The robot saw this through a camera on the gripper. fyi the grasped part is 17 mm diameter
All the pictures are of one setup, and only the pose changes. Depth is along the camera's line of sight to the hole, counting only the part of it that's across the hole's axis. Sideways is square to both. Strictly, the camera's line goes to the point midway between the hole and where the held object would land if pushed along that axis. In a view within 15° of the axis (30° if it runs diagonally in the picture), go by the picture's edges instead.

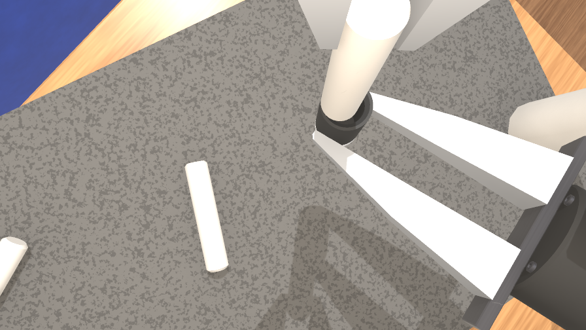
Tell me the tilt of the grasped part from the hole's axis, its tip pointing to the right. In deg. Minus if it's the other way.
0.0

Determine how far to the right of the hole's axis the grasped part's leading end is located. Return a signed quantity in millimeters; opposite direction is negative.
-3.2

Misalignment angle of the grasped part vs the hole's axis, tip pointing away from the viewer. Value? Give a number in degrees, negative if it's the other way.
0.0
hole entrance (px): [346, 104]

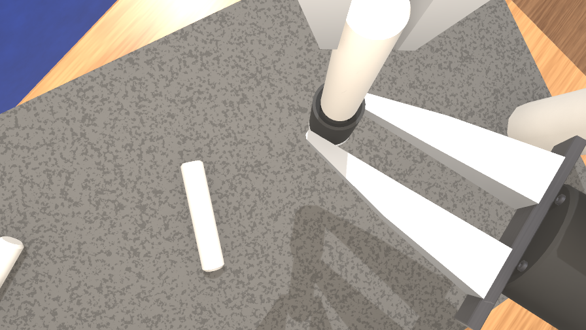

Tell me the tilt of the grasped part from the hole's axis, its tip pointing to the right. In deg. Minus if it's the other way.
0.0

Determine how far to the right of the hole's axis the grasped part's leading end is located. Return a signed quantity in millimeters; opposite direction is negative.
0.0

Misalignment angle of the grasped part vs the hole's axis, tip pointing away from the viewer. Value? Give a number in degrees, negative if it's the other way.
0.0
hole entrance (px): [338, 104]

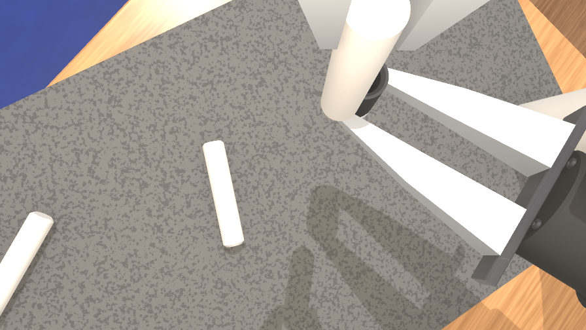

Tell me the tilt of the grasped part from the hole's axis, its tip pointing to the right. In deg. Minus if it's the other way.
0.0

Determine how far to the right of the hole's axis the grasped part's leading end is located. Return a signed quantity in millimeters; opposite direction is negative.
-5.3

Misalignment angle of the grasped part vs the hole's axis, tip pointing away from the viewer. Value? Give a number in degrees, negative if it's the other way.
0.0

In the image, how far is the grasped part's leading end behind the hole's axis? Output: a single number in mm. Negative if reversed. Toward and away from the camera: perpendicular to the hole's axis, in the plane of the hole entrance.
-21.8
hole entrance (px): [364, 75]
